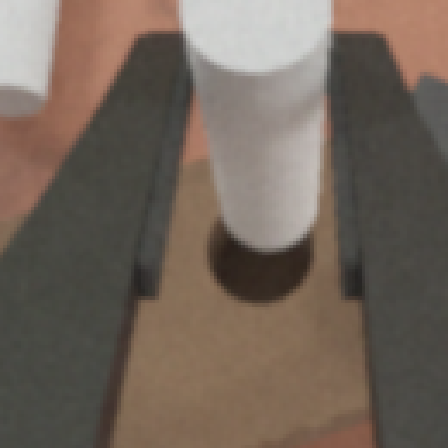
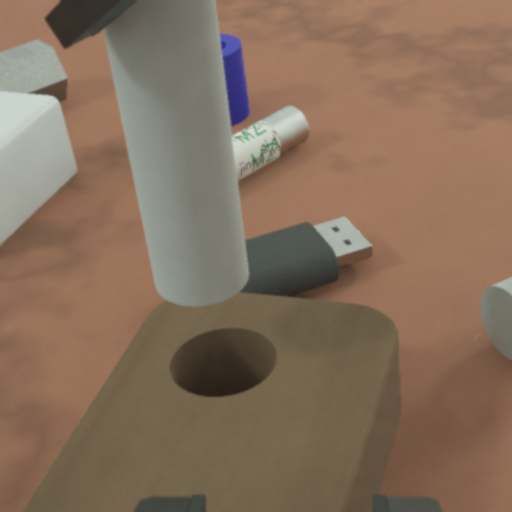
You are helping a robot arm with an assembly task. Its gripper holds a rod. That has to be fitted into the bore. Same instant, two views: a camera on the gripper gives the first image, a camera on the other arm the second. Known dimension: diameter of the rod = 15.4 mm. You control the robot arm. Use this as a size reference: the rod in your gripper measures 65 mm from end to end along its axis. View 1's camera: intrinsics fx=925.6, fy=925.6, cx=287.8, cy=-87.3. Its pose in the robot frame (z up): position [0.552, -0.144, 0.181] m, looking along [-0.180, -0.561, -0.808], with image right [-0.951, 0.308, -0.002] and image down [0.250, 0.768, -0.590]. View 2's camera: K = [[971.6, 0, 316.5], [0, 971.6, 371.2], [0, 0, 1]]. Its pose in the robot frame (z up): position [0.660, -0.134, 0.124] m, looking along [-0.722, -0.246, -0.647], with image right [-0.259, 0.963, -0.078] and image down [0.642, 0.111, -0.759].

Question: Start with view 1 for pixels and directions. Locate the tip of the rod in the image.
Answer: [269, 200]
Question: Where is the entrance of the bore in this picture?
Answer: [260, 247]
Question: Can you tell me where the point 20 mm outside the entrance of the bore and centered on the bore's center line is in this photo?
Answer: [257, 209]
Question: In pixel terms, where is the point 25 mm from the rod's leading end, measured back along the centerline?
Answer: [265, 144]
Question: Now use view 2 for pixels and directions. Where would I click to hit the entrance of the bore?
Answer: [223, 361]
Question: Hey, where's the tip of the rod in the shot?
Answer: [202, 277]
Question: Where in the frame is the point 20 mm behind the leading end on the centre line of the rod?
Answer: [184, 169]
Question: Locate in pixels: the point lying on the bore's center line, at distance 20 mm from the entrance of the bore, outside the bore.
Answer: [205, 264]
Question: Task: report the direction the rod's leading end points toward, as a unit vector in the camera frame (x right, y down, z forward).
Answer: [0.05, 0.75, 0.66]
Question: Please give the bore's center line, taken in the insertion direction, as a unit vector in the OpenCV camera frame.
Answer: [0.08, 0.76, 0.65]
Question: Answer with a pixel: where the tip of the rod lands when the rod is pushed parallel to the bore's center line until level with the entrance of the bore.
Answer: [215, 350]
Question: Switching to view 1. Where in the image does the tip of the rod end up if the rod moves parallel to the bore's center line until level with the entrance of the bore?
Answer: [270, 230]
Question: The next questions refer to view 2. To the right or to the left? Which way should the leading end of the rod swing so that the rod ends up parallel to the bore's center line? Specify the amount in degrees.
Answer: 1° right
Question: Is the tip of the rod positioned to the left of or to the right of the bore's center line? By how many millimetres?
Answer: 0.9 mm left
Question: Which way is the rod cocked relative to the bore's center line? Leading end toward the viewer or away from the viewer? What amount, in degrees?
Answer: 1° away
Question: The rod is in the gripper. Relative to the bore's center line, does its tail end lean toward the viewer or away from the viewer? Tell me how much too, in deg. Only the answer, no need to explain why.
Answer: 1° toward
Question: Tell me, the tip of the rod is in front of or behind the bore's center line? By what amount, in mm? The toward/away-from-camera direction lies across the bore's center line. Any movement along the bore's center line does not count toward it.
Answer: 3.3 mm behind
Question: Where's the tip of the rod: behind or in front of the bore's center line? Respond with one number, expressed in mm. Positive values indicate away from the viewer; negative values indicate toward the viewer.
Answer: 3.3
